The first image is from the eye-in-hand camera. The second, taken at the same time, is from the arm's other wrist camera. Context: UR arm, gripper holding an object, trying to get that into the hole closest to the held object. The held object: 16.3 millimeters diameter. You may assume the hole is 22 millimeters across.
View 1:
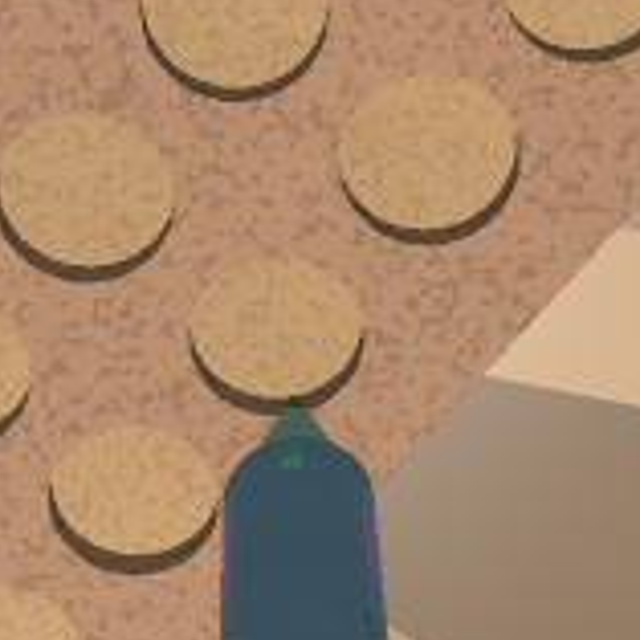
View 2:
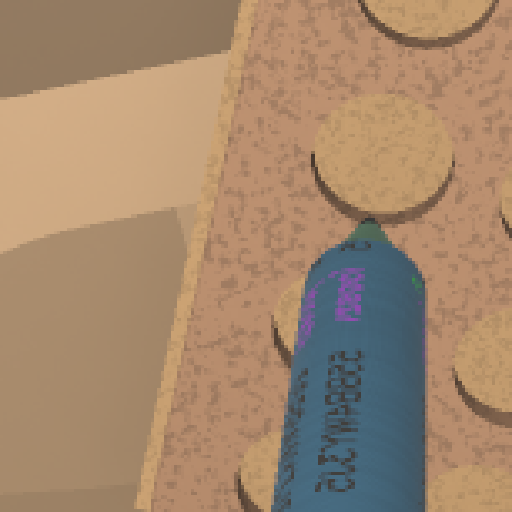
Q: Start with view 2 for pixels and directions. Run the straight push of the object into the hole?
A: Yes. It's lined up and straight, so push it straight in.
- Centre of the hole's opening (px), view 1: (276, 337)
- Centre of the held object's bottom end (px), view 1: (294, 402)
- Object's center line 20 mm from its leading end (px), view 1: (297, 484)
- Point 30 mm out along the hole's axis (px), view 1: (279, 448)
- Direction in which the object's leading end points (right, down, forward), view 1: [-0.03, -0.44, 0.90]
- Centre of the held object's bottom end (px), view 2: (370, 221)
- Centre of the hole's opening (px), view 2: (382, 160)
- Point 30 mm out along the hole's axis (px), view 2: (377, 241)
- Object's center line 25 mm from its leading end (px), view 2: (364, 297)
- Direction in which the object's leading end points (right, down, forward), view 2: [0.04, -0.38, 0.92]
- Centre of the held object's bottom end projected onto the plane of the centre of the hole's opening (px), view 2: (373, 169)
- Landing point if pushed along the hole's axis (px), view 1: (291, 332)
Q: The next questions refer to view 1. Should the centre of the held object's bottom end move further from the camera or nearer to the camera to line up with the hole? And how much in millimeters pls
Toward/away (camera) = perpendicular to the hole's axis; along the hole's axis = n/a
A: 1 mm further
